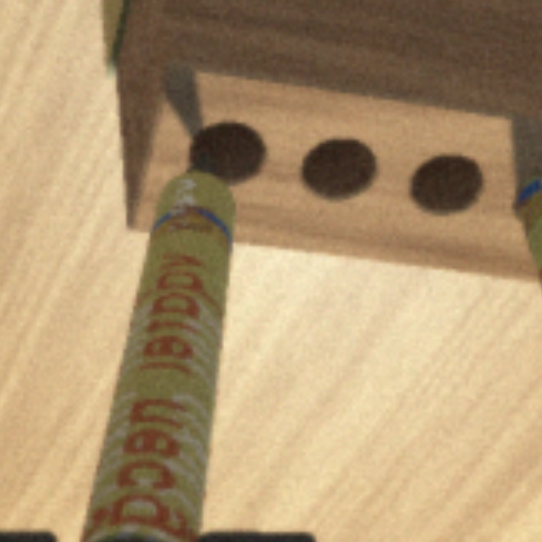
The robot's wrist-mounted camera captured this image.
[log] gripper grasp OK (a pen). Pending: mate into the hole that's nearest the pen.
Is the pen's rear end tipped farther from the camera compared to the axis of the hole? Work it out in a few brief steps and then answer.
If it were straight, the pen would be seen about 39° from end-on
It's seen about 19° from end-on
Its rear end leans 39 - 19 = 20° closer to the camera, so its leading end points farther from the camera
Answer: no
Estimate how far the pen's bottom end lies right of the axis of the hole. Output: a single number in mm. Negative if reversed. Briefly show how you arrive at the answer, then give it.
Leading end at [205, 156], hole at [227, 154]
Gap along the axis ≈ 0.3 mm
Pushed straight in, it lands at [205, 155]
Its miss has a component of 22.3 px left
Scale that way ≈ 6.95 px/mm
Offset = 22.3 / 6.95 = 3.2 mm
Answer: -3.2
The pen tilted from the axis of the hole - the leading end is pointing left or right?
right
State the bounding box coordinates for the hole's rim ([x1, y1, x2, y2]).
[189, 123, 265, 183]
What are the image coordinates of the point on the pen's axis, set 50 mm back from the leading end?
[182, 296]
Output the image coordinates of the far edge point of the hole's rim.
[231, 183]
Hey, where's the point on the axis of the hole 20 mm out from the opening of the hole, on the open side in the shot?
[241, 246]
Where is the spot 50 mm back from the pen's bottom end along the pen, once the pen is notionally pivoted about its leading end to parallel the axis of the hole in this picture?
[237, 411]
